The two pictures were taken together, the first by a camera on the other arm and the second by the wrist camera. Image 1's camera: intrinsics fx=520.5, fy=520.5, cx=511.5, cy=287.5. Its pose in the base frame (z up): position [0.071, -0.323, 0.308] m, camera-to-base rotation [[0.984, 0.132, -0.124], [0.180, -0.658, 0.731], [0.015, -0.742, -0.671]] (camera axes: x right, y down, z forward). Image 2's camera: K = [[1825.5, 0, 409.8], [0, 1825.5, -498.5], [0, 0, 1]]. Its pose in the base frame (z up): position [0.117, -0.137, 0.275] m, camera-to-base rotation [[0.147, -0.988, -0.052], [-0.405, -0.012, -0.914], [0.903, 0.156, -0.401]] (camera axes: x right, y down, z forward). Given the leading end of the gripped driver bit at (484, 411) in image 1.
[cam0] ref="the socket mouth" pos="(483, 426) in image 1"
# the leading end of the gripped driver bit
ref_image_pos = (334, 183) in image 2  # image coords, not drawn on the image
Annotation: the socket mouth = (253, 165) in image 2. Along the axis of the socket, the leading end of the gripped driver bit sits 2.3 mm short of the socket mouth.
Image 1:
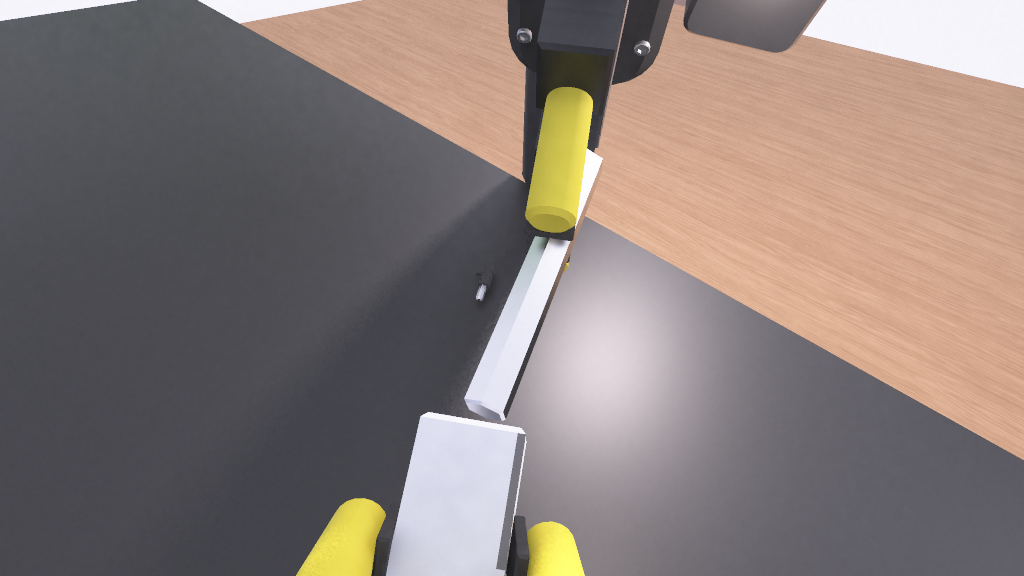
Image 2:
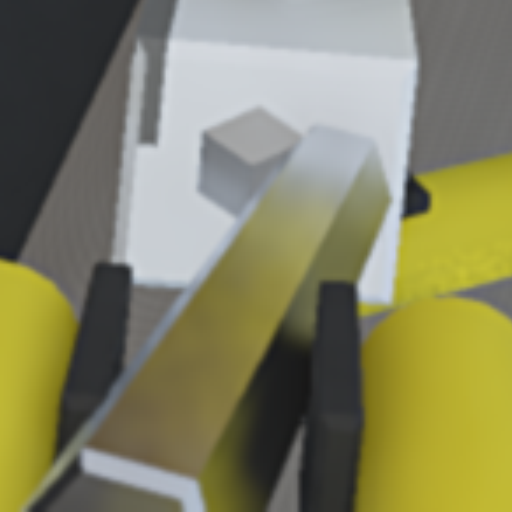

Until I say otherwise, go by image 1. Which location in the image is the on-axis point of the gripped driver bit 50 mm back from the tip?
(562, 221)

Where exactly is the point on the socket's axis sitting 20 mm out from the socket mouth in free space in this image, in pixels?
(500, 334)

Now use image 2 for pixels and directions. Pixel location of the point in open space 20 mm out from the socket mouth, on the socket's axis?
(242, 290)

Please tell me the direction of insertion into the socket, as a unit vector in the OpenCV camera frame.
[-0.05, -0.06, 1.00]

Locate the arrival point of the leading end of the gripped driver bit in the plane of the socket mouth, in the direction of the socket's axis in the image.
(333, 170)

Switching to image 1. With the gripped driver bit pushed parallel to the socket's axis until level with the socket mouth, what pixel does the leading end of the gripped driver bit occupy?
(481, 423)

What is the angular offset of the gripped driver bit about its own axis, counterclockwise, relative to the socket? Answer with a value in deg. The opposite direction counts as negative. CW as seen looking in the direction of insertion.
+23.1

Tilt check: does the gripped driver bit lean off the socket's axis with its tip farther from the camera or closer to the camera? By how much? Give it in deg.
Closer, 7.8°

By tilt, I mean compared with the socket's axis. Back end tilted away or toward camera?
away

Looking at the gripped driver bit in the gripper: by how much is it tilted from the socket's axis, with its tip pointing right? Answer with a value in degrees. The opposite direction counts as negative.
-11.9

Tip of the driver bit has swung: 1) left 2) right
1

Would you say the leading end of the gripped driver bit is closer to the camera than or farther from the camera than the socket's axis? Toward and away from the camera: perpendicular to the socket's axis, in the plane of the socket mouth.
Closer

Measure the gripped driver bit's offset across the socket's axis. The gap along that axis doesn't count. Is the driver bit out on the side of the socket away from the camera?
No

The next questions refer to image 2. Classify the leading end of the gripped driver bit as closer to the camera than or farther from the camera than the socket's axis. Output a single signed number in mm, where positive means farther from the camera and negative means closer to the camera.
+0.3

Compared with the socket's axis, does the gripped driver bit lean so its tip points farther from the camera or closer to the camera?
Farther
